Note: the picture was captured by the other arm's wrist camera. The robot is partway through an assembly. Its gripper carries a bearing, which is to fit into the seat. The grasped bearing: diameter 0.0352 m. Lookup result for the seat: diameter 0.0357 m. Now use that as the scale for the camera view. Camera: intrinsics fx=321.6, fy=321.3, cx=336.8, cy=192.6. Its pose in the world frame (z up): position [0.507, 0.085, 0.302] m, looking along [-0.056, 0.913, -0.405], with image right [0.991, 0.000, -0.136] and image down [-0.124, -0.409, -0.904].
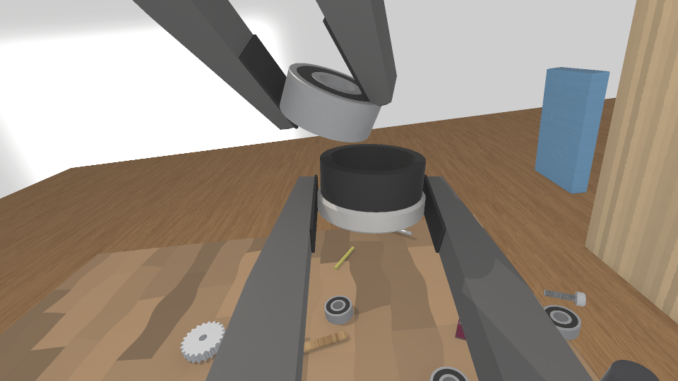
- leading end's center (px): (325, 118)
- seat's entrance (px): (372, 157)
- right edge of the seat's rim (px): (414, 157)
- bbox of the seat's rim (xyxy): [329, 146, 415, 170]
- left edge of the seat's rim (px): (329, 156)
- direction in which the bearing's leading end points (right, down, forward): [-0.32, 0.79, 0.52]
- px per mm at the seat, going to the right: 2.4
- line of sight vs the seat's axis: 73°
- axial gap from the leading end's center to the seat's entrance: 17.4 mm
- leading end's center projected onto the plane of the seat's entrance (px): (326, 162)
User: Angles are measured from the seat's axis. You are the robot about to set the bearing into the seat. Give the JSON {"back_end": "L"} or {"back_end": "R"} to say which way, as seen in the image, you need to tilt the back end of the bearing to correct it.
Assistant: {"back_end": "L"}
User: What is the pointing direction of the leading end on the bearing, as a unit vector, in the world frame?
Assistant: [-0.45, 0.16, -0.88]
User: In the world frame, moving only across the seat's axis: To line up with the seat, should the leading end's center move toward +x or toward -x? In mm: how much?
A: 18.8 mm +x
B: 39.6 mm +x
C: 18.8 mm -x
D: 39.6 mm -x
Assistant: A
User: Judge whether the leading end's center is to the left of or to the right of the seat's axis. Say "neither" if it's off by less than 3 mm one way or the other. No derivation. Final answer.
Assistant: left
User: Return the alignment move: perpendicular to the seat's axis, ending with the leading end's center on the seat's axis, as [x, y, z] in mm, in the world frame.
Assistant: [18.8, 7.6, -2.7]
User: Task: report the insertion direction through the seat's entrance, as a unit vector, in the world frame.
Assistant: [-0.14, -0.02, -0.99]
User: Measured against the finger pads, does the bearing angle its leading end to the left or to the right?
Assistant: left
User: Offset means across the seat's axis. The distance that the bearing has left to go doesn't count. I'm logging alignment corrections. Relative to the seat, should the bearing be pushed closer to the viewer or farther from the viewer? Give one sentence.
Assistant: It should be pushed farther from the viewer.
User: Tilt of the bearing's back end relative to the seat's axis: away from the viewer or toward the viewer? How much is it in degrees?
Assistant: 10° toward
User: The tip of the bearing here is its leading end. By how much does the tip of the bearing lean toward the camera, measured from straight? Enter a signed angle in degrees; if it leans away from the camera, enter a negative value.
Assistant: -10°
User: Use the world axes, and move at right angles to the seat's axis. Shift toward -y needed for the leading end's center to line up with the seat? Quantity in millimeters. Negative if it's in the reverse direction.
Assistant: -7.6
